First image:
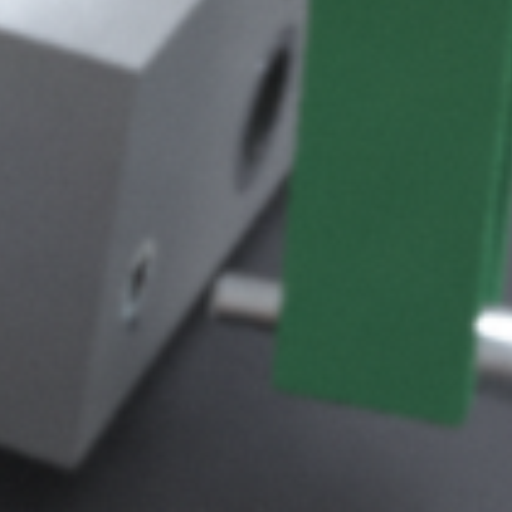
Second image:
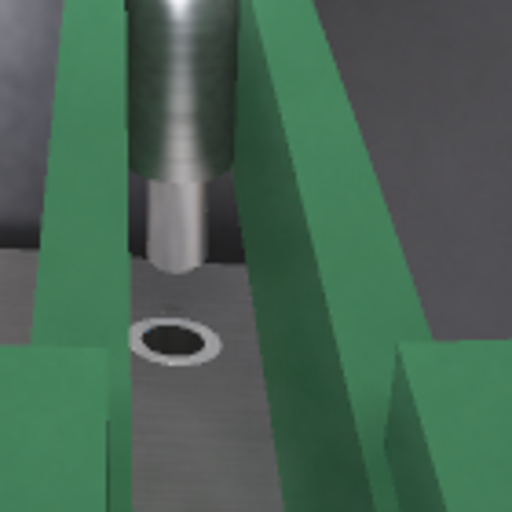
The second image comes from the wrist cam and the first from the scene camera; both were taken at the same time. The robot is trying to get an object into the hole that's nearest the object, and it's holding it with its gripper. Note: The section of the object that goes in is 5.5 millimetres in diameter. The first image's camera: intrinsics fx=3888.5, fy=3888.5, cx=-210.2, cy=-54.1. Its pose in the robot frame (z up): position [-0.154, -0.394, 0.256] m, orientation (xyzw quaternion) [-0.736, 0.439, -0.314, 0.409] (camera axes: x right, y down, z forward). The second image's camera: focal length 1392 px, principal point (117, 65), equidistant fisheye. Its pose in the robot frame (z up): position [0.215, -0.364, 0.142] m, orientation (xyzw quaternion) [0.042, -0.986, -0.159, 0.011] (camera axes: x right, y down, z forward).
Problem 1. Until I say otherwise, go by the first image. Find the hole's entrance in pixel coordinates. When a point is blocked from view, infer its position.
(138, 278)
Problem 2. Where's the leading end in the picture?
(214, 296)
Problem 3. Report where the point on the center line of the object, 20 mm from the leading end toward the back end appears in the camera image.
(392, 332)
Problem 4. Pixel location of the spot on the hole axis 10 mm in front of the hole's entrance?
(222, 306)
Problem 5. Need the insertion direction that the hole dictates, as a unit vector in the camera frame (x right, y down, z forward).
[-0.90, -0.28, 0.33]
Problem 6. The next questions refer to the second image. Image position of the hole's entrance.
(173, 341)
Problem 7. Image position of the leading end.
(176, 262)
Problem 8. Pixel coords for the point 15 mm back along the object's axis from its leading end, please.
(179, 117)
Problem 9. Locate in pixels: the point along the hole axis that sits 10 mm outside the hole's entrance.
(184, 248)
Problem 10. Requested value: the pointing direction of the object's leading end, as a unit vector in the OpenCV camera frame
[0.00, 0.92, 0.39]
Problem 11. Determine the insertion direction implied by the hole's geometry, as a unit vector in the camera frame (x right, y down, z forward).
[-0.09, 0.95, 0.31]
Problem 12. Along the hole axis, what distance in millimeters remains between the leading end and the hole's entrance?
8.7 mm
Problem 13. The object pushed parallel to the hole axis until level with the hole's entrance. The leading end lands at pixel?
(167, 343)
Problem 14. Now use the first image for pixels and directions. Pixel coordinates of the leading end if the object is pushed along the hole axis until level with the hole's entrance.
(140, 272)
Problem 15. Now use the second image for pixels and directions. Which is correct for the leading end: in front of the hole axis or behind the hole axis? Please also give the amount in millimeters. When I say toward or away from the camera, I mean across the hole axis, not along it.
in front, 0.6 mm
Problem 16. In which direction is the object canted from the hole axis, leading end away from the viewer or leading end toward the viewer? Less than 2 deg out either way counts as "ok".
away
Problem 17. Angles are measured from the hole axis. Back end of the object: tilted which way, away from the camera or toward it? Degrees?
Toward the camera, 5°
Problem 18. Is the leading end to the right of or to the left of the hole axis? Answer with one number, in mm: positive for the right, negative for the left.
-0.6
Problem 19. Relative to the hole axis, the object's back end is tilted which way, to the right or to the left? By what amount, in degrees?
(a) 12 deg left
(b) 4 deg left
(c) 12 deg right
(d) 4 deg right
b
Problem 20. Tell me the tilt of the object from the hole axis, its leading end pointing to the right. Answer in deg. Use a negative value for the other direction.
4
